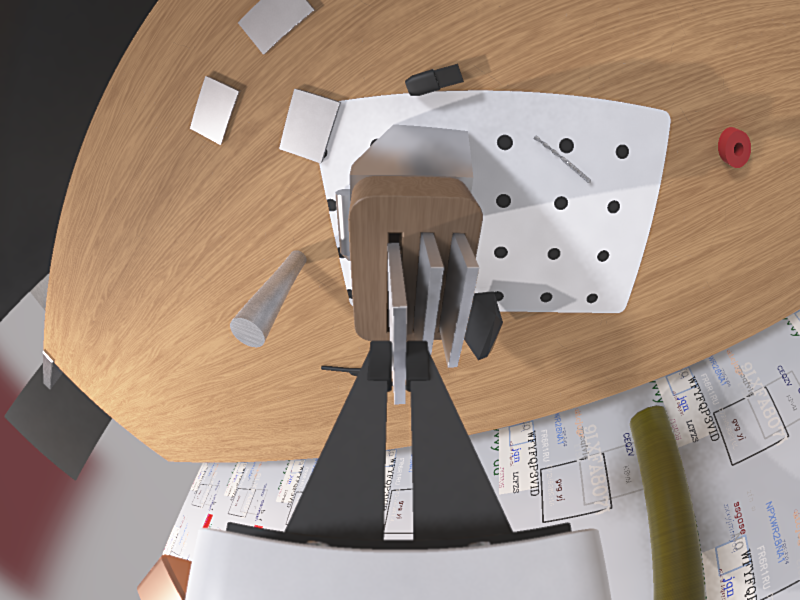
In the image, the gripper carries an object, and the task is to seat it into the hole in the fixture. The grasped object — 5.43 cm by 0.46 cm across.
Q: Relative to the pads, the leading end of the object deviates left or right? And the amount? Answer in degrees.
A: left, 4°
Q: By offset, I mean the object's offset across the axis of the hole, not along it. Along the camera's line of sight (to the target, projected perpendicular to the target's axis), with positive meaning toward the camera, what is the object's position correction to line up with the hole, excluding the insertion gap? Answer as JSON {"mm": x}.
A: {"mm": 4}
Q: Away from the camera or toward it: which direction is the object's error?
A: Away from the camera.
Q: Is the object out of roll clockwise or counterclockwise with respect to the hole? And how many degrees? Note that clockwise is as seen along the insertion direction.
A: counterclockwise, 2°
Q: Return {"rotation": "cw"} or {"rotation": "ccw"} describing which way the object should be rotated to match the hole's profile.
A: {"rotation": "cw"}
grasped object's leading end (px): (393, 295)
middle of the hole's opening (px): (393, 288)
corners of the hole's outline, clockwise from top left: (388, 233), (402, 233), (398, 332), (386, 332)
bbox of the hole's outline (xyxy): [386, 233, 402, 332]
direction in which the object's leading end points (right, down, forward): [-0.07, -0.63, 0.77]
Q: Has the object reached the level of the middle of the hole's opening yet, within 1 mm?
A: yes
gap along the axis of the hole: 0 mm
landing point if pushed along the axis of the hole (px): (393, 295)
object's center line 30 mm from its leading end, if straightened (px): (398, 344)
